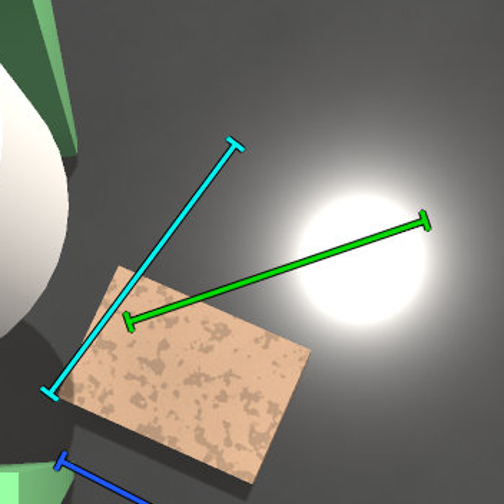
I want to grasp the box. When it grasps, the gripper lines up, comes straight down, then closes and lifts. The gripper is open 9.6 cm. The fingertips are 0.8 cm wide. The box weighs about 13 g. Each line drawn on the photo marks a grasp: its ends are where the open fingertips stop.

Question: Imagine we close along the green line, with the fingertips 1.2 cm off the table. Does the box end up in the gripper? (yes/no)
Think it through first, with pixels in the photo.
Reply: Open fingertips: (128, 321) and (425, 220)
Way in: a finger hits the box at (127, 328).
Answer: no
